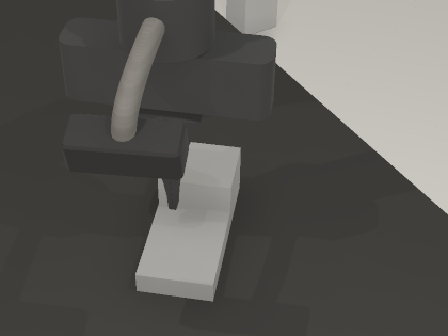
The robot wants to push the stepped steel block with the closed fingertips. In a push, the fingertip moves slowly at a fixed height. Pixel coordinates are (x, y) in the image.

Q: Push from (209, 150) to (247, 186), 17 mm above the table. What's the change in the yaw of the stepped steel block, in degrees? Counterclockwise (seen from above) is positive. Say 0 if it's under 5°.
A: -23
